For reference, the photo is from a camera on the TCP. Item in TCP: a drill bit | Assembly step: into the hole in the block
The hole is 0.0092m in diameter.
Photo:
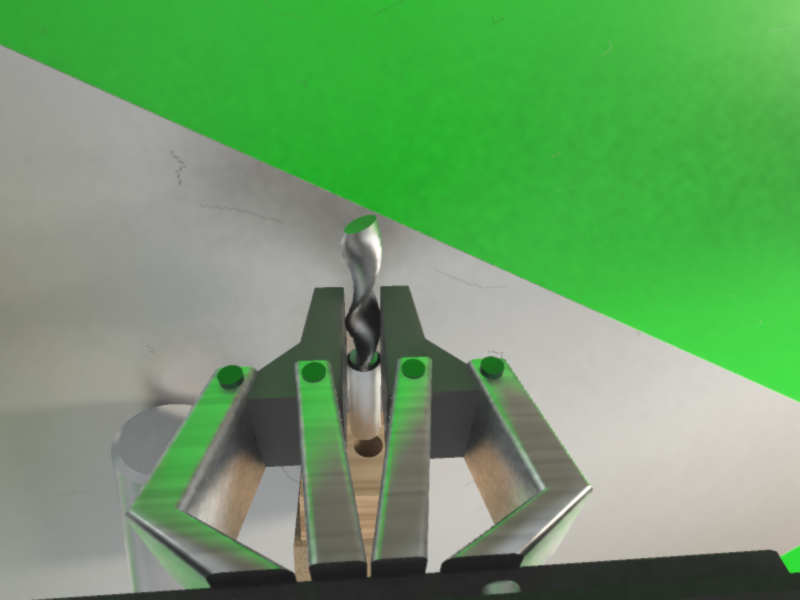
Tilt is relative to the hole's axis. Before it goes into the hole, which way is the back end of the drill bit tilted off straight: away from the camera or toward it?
The back end is tilted 6° toward the camera.

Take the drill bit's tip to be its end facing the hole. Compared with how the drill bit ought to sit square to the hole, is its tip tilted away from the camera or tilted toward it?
Away from the camera

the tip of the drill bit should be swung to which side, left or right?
left

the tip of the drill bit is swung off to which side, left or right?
right

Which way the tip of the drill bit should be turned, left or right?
It should be turned to the left.

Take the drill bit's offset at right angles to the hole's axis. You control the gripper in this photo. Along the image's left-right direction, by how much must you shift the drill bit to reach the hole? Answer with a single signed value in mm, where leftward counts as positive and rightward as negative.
-1.3 mm
